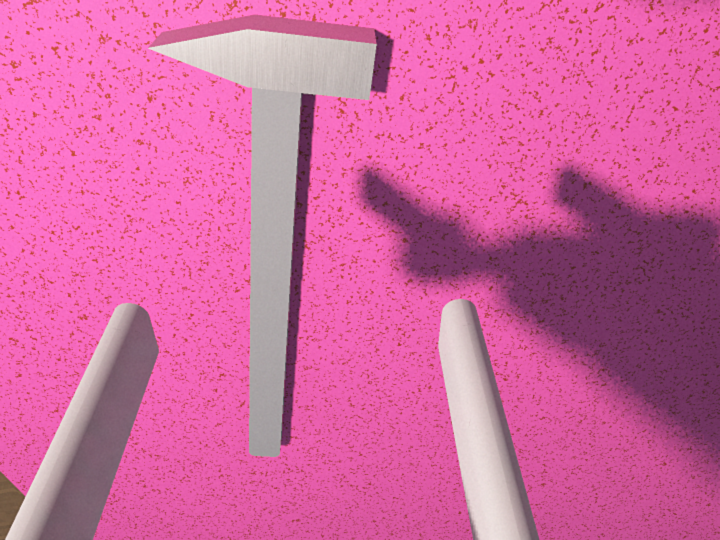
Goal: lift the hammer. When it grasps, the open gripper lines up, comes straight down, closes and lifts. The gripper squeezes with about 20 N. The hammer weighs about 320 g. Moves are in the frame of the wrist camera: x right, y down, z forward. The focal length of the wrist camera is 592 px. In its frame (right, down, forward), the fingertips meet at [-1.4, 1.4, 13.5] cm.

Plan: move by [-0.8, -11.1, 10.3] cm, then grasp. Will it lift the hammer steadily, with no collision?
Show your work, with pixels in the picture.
Open fingertips: [223, 28] and [385, 28]
Their height above the table: 0.7 cm
Way in: a finger hits the hammer at [210, 61].
Answer: No

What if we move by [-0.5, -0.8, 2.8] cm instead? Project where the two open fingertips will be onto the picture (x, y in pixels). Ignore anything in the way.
[174, 291] and [409, 288]

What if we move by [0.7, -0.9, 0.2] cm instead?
[186, 290] and [466, 287]
